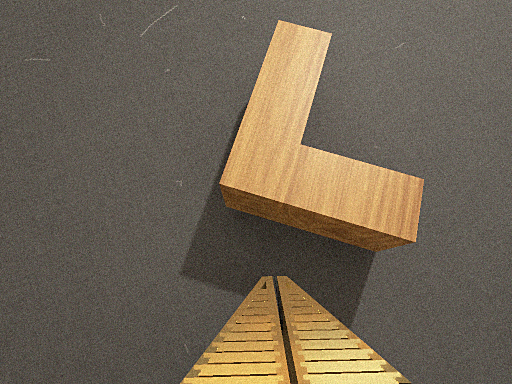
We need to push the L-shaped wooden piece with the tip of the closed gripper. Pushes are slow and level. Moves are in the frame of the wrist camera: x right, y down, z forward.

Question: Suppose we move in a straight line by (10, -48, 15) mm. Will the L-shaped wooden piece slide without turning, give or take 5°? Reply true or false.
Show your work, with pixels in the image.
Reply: The push goes from (274, 283) to (294, 165).
In the image, it goes mostly up.
The center of mass is at (299, 151).
The push's line passes through the center of mass.
Pushing up, through the center of mass, slides it with almost no turn.
Answer: true

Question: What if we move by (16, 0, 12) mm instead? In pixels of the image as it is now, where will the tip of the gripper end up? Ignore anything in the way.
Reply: (309, 274)
